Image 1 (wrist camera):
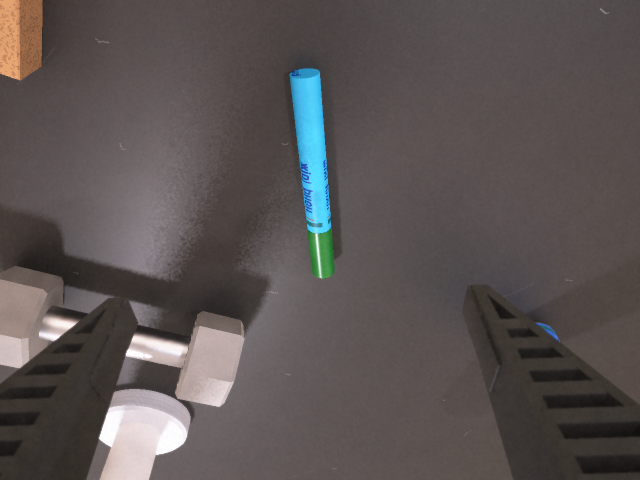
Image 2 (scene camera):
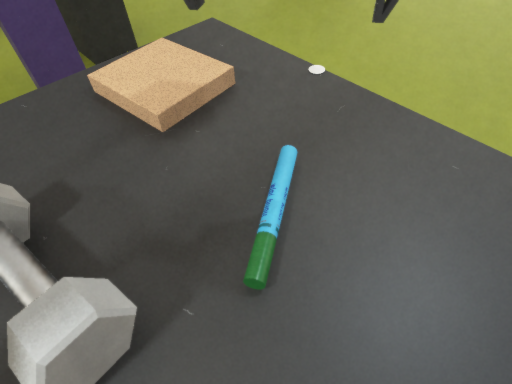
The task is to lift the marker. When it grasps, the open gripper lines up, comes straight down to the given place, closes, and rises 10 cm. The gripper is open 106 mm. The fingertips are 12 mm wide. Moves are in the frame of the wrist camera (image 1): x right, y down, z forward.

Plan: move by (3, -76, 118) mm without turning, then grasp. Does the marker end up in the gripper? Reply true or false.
true
